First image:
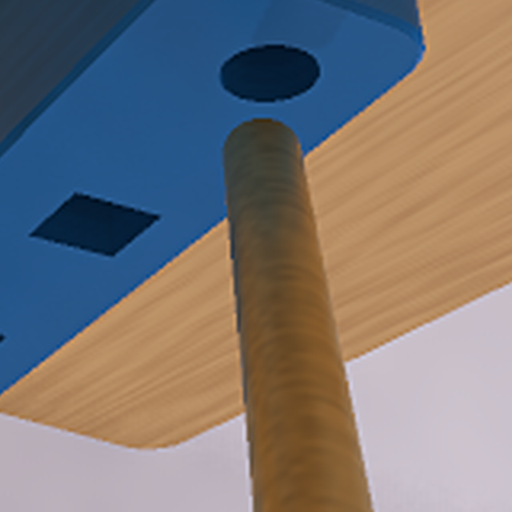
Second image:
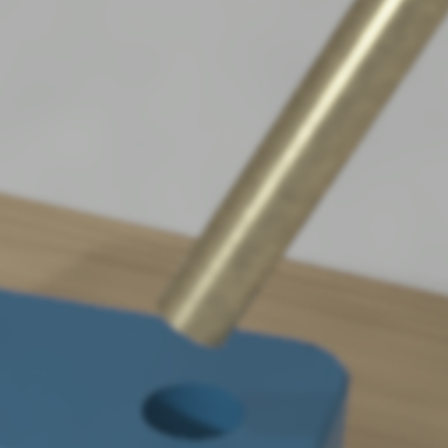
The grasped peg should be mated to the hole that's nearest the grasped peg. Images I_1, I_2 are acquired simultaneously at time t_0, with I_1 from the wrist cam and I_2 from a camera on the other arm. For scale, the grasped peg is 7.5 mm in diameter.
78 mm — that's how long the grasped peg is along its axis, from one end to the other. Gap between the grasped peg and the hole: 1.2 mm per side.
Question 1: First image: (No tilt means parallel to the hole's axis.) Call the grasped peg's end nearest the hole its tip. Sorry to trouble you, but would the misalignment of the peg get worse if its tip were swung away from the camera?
Yes
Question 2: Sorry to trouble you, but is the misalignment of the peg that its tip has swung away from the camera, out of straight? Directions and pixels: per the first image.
Yes
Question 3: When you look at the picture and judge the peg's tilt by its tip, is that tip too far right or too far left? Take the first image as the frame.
The tip is too far left.
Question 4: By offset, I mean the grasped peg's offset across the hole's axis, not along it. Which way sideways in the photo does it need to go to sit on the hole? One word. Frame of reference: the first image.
right
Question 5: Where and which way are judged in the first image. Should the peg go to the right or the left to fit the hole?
It should go to the right.
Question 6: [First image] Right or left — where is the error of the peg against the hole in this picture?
Left
